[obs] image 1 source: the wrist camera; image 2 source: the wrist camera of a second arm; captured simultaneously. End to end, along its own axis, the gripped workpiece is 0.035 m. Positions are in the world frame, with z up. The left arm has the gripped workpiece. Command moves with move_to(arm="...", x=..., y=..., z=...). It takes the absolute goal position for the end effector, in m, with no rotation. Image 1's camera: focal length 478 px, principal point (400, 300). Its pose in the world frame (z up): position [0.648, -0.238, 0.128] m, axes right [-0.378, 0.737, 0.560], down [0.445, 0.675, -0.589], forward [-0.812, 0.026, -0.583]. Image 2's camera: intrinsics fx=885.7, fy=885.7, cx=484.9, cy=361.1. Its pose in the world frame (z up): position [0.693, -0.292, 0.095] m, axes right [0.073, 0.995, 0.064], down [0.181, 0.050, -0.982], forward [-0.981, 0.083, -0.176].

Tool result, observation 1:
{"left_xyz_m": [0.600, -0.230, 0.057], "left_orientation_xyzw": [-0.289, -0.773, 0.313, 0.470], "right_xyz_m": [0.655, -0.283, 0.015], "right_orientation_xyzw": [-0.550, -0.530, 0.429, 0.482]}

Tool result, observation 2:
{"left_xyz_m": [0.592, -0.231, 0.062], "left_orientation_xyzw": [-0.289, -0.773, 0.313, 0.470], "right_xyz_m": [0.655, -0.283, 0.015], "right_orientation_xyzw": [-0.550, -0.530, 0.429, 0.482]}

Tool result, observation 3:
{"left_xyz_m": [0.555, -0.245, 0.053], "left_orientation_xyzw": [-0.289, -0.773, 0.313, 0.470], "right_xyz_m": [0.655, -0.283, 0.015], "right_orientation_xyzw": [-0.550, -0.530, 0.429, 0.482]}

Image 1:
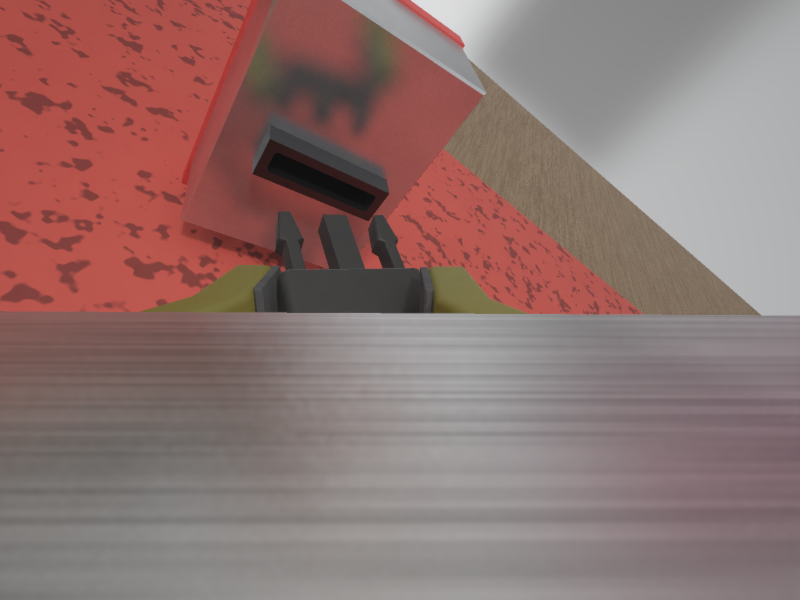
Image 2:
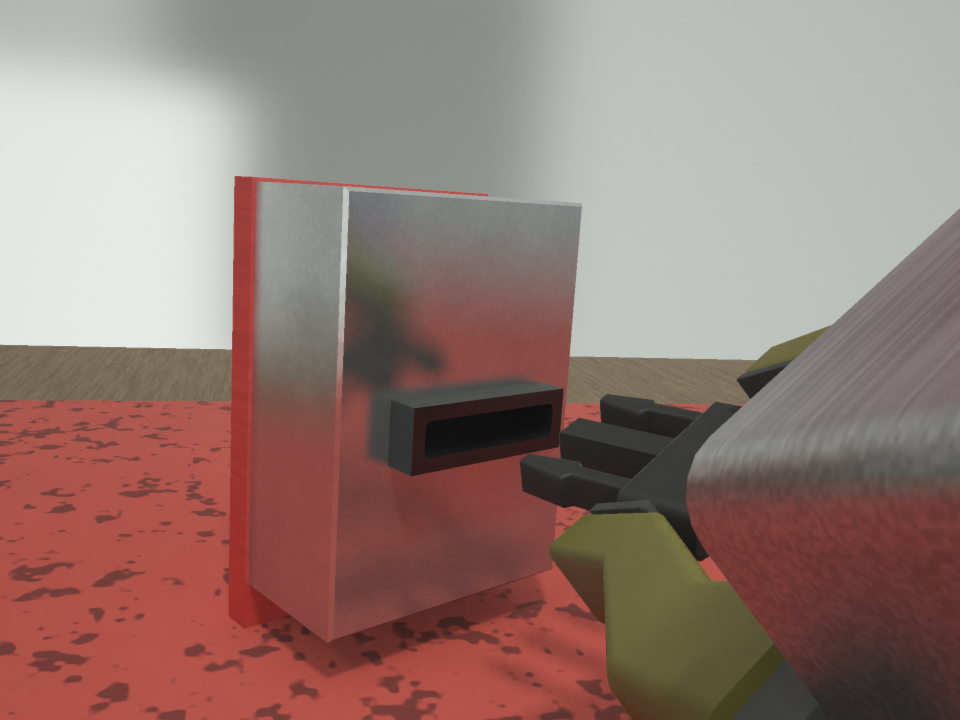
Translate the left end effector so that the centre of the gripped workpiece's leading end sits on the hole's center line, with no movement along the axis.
move_to(arm="left", x=0.555, y=-0.245, z=0.050)

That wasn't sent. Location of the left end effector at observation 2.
[0.592, -0.231, 0.062]

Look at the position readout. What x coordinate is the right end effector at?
0.655 m
